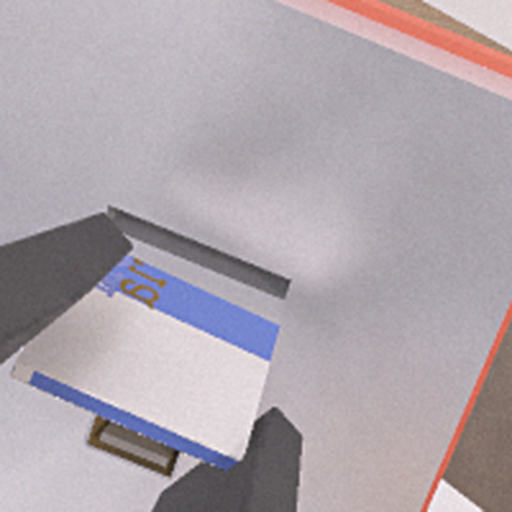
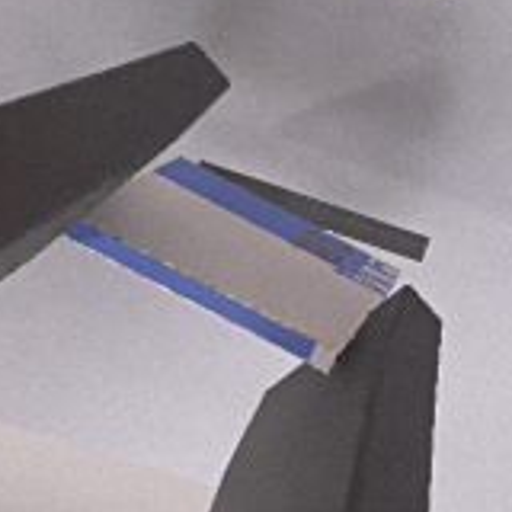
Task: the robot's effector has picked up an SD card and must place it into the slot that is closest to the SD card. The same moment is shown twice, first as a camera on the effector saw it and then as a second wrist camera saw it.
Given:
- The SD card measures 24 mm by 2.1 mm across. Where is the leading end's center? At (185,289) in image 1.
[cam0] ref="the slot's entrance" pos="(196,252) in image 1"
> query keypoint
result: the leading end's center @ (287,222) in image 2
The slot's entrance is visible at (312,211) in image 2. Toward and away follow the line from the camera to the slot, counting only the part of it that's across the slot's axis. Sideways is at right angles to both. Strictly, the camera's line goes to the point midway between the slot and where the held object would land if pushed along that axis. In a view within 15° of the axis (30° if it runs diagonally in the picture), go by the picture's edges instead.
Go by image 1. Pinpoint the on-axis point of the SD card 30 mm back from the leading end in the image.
(132,410)
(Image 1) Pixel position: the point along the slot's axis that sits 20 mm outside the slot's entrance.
(144,300)
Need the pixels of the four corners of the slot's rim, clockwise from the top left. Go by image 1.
(108,204), (291,280), (284,300), (102,225)
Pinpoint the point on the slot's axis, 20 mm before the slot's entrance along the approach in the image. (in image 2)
(294,272)
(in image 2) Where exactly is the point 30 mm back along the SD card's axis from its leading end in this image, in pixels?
(205,288)
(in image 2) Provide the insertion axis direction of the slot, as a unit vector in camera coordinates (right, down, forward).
[-0.10, -0.30, 0.95]
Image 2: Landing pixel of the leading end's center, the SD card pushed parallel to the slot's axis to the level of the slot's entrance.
(297,195)
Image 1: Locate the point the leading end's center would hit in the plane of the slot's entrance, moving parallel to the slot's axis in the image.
(209,266)
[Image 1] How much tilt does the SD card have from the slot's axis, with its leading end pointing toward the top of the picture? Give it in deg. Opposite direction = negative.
+6.6
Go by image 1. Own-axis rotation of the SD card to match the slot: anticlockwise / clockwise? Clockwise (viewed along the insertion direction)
Anticlockwise
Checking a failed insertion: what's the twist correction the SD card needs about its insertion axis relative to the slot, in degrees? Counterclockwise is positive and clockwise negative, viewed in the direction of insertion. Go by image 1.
7.1°
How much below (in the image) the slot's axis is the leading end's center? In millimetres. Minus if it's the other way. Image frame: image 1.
+1.8
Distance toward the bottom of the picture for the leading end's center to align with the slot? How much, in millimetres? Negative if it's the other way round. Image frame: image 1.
-1.8
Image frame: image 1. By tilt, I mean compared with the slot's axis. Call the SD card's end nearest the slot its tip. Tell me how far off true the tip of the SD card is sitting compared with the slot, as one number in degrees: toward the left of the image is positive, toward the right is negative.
6.5°
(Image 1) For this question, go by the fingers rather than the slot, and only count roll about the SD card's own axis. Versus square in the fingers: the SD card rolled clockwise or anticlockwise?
Anticlockwise
